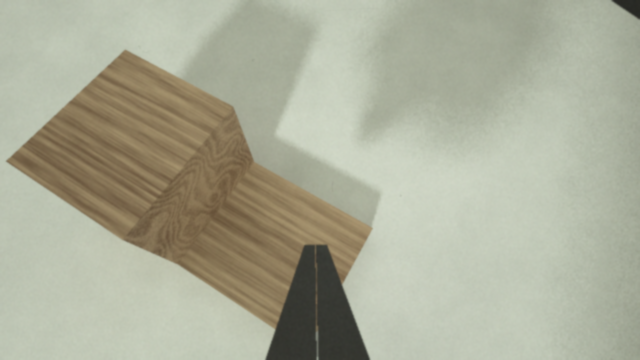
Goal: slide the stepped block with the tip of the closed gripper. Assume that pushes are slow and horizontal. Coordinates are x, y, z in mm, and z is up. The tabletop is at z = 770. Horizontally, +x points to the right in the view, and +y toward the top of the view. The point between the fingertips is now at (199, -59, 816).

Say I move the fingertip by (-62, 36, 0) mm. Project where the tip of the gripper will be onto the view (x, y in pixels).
(156, 160)

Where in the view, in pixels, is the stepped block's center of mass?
(187, 187)

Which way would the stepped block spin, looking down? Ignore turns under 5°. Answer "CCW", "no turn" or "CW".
no turn

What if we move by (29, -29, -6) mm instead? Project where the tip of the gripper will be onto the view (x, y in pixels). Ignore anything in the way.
(403, 344)

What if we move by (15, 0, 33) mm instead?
(374, 227)

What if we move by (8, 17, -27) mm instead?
(333, 226)
